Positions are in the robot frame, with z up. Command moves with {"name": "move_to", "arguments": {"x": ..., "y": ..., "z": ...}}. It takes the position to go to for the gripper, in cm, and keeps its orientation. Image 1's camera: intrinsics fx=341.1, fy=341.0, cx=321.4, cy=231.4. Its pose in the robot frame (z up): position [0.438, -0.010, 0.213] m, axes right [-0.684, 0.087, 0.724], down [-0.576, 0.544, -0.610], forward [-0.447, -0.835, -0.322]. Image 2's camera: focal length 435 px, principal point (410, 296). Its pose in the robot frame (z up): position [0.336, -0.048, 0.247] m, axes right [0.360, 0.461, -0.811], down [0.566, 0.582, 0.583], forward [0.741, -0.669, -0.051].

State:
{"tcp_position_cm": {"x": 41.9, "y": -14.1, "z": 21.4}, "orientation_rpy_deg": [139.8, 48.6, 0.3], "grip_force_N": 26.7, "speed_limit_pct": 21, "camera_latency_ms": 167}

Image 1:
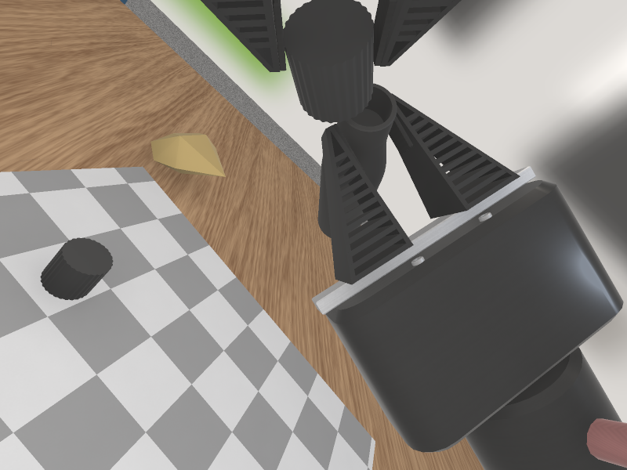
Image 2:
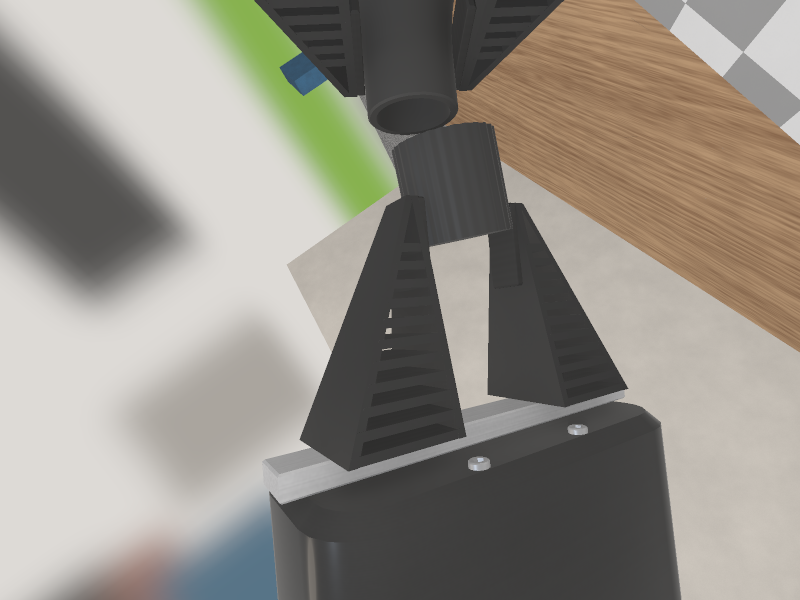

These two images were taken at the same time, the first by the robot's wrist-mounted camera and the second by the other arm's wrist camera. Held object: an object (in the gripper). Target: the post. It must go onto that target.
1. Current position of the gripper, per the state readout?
{"x": 41.9, "y": -14.1, "z": 21.4}
